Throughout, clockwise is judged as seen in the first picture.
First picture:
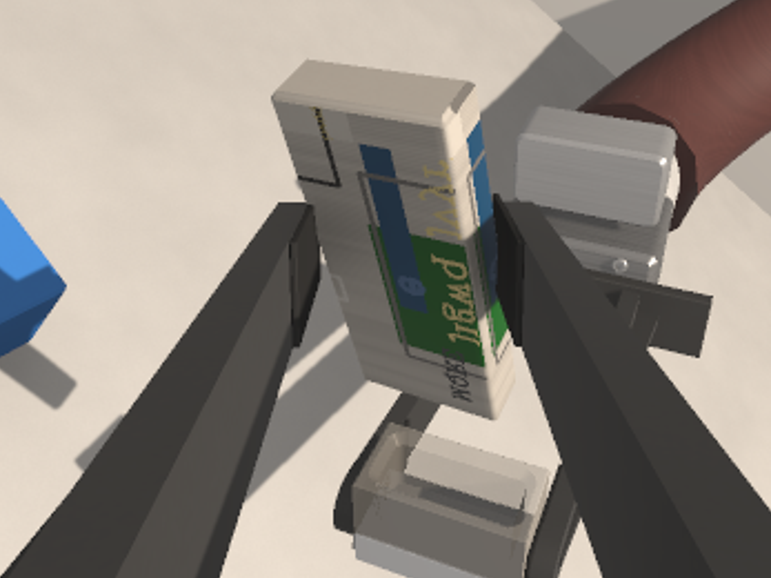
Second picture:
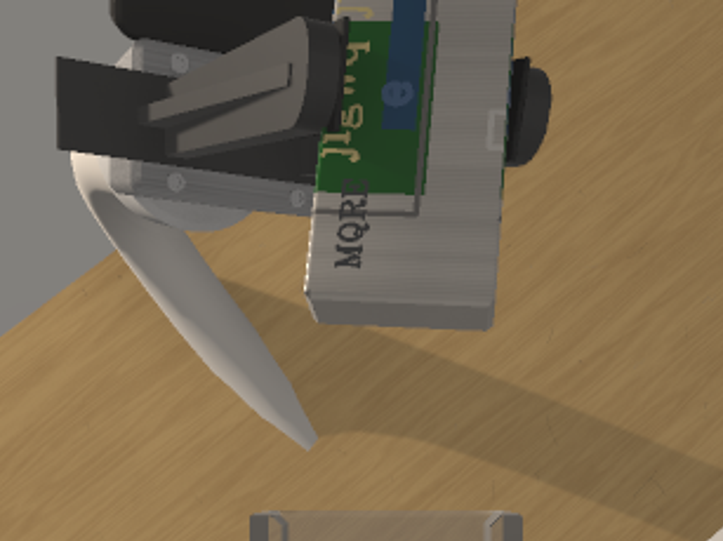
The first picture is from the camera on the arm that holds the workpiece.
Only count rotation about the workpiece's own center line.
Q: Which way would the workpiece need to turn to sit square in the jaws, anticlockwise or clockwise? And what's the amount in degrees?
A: 27 degrees anticlockwise
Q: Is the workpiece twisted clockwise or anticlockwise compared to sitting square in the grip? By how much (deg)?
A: 27 degrees clockwise
